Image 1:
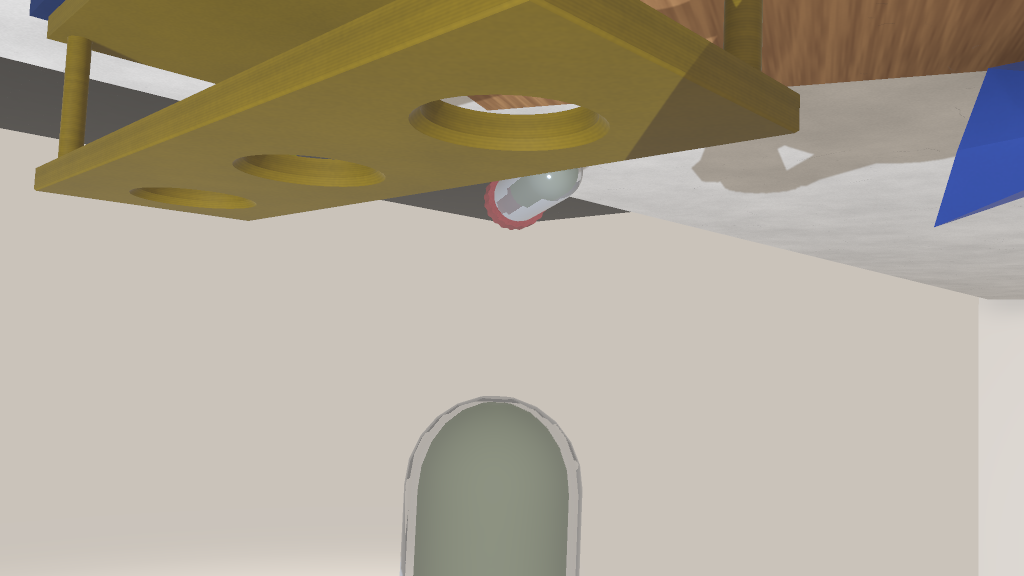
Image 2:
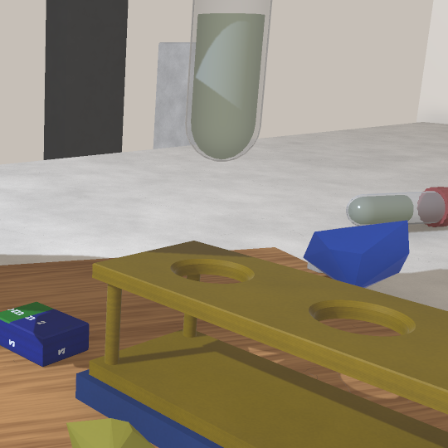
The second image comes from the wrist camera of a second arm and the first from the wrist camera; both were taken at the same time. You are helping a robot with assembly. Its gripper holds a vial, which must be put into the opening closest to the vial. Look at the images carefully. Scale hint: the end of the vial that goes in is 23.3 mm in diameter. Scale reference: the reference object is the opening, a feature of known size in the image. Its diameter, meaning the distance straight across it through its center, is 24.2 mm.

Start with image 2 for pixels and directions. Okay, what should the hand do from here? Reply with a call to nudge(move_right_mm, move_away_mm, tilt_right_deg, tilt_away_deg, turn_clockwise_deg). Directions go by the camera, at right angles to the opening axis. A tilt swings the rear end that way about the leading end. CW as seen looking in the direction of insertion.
nudge(0.1, 0.0, 0, 0, 0)
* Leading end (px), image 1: (497, 397)
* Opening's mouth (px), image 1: (509, 126)
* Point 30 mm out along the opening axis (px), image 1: (499, 347)
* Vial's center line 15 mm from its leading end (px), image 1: (492, 512)
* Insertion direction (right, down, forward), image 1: [0.04, -1.00, 0.07]
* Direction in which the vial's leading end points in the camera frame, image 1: [0.04, -1.00, 0.07]
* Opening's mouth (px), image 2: (211, 270)
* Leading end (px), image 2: (219, 160)
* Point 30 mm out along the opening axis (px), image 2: (218, 181)
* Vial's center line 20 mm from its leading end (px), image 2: (224, 97)
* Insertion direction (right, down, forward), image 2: [-0.02, 0.97, 0.24]
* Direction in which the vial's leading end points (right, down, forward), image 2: [-0.02, 0.97, 0.24]
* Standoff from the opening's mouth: 37 mm
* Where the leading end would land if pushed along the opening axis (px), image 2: (211, 270)
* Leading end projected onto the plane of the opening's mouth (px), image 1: (509, 126)
